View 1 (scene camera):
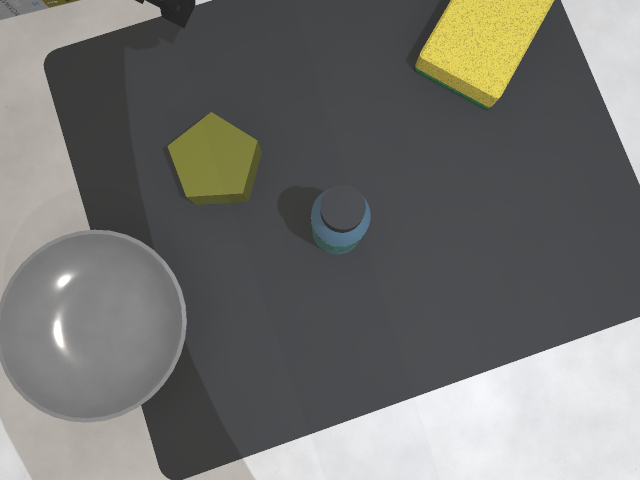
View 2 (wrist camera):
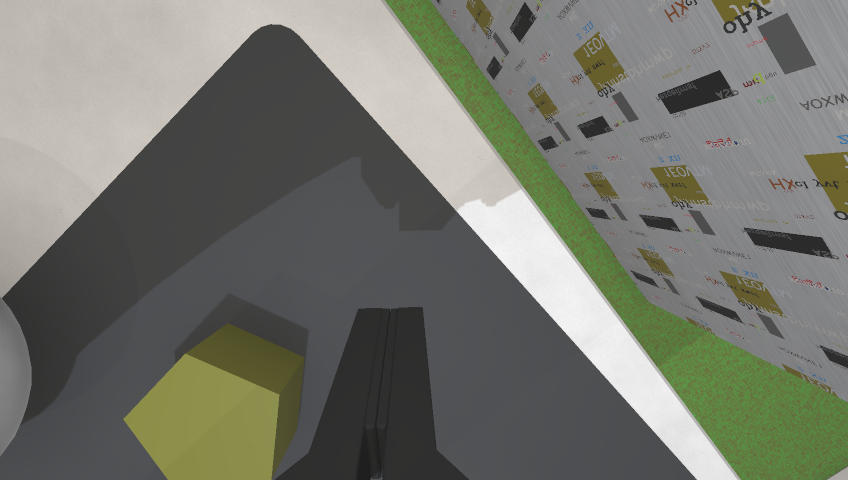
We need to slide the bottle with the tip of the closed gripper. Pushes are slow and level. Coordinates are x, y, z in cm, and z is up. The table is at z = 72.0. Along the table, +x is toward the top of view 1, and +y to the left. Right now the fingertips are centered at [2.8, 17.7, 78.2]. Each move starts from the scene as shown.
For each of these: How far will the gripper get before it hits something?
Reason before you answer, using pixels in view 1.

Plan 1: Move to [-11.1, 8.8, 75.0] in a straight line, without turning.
Path of the gripper's tip: [178, 10] to [301, 206]
Height above the table: 6.2 cm to 3.0 cm
After 15.3 cm, a finger hits the bottle at [323, 198].
Answer: About 15.3 cm

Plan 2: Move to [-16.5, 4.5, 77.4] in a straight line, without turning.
Path of the gripper's tip: [178, 10] to [362, 275]
Height above the table: 6.2 cm to 5.4 cm
After 15.6 cm, a finger hits the bottle at [322, 200].
Answer: About 15.6 cm

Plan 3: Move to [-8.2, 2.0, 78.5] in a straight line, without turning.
Path of the gripper's tip: [178, 10] to [397, 156]
Height above the table: 6.2 cm to 6.5 cm
Nothing is in the way.
Answer: All the way

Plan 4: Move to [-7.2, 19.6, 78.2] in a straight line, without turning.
Path of the gripper's tip: [178, 10] to [146, 143]
Height above the table: 6.2 cm to 6.2 cm
Nothing is in the way.
Answer: All the way
